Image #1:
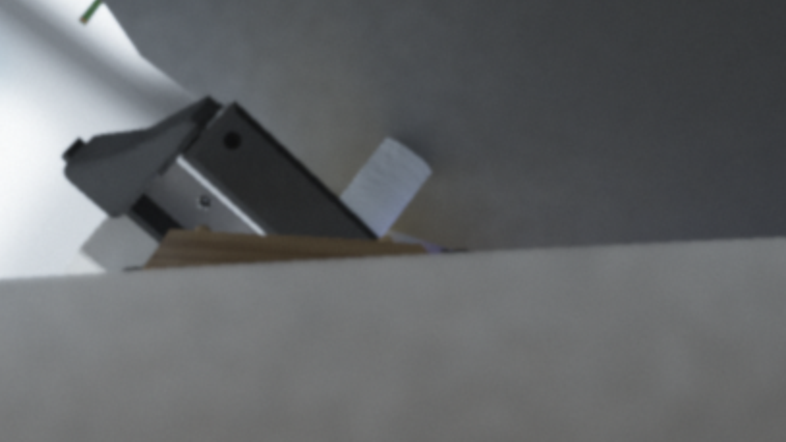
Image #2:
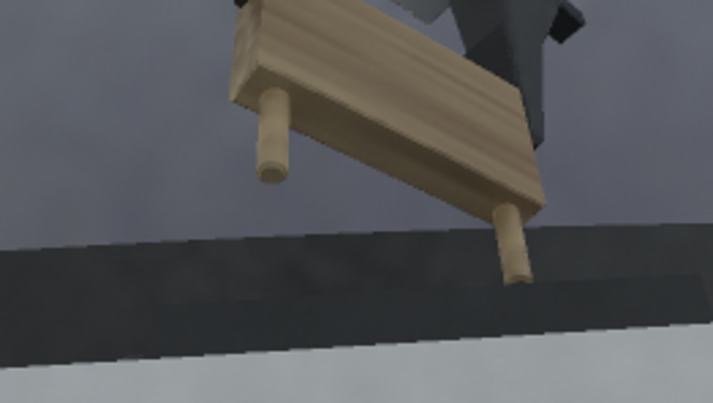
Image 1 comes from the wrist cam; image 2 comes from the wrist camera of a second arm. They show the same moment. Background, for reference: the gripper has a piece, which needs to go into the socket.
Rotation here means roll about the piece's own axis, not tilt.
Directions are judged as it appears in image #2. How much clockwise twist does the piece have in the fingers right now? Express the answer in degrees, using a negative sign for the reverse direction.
-7
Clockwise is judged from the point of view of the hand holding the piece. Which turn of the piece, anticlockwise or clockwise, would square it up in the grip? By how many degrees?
7 degrees anticlockwise
